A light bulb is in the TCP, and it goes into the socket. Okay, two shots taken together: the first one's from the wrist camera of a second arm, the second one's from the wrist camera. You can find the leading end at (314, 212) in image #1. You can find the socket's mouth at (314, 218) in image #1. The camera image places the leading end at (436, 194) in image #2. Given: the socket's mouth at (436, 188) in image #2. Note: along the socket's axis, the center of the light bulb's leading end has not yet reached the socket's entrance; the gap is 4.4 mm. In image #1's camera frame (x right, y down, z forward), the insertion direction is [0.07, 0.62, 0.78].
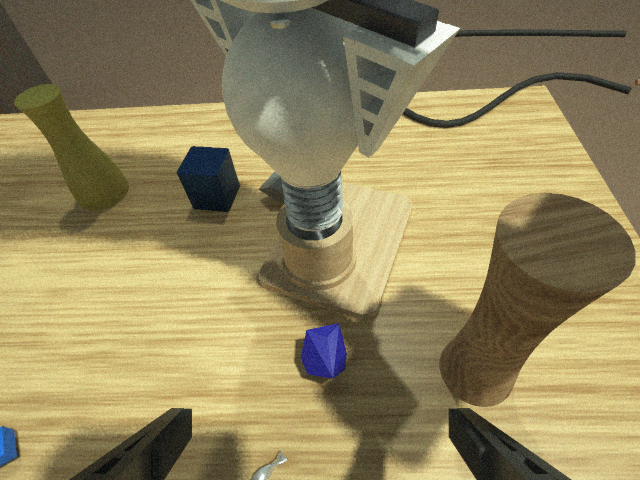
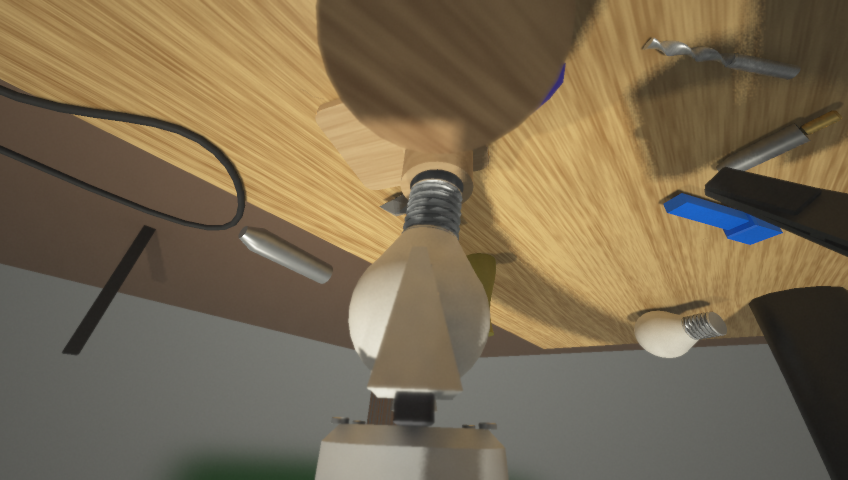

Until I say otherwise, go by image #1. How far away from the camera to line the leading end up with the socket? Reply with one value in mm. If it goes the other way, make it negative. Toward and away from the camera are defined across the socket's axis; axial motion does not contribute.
0.6
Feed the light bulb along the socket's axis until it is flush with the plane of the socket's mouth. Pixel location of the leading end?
(315, 219)
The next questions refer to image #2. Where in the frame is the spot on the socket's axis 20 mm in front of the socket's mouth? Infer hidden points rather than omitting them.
(434, 221)
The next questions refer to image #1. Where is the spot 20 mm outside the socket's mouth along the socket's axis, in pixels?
(310, 187)
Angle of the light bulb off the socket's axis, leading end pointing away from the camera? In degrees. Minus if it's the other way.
-5
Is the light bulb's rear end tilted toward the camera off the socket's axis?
No
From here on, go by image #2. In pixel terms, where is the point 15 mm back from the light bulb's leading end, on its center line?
(432, 220)
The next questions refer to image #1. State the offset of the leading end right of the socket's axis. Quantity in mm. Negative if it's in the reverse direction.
0.6
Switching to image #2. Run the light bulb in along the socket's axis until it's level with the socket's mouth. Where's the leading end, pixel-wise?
(436, 187)
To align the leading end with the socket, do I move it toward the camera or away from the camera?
Away
